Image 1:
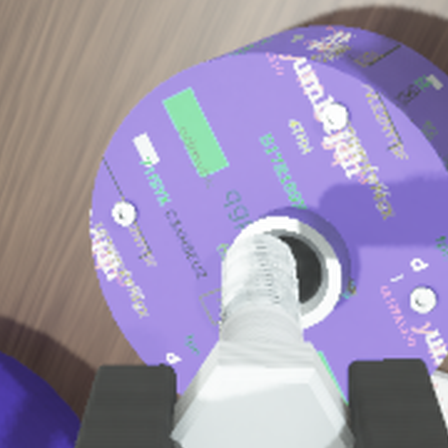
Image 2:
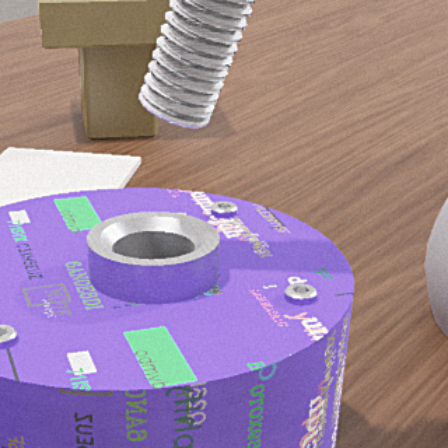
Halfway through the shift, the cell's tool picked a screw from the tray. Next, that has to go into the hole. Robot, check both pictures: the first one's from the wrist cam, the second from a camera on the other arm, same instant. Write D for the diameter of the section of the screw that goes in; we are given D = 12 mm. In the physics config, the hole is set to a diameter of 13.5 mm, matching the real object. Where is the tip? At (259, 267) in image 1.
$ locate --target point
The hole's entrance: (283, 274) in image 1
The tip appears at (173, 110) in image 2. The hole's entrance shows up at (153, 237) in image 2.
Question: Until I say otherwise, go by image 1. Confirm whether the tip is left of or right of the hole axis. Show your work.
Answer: Tip at (259, 267), hole at (283, 274)
Gap along the axis ≈ 18.0 mm
Pushed straight in, it lands at (293, 234)
Its miss has a component of 9.7 px right
Scale that way ≈ 5.38 px/mm
Offset = 9.7 / 5.38 = 1.8 mm
So: right

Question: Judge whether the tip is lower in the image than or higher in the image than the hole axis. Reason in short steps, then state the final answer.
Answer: Tip at (259, 267), hole at (283, 274)
Gap along the axis ≈ 18.0 mm
Pushed straight in, it lands at (293, 234)
Its miss has a component of 41.1 px up in the image
Scale that way ≈ 5.31 px/mm
Offset = 41.1 / 5.31 = 7.7 mm
So: higher

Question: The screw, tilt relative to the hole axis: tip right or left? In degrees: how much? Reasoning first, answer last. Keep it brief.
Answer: Tip at (259, 267)
50 mm back along its center line: (262, 415)
If it were straight, that would be at (121, 397)
The difference has a component of 132.8 px right
At about 7.74 px/mm, that's 132.8 / 7.74 = 17.2 mm
Its tail end leans asin(17.2 / 50) = 20° that way, so its tip points left
So: left, 20 degrees
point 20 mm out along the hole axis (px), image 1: (244, 314)
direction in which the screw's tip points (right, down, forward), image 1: [-0.01, -0.25, 0.97]
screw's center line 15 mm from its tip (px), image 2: (207, 15)
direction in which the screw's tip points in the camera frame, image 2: [-0.34, 0.73, 0.60]
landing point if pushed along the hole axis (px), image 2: (173, 219)
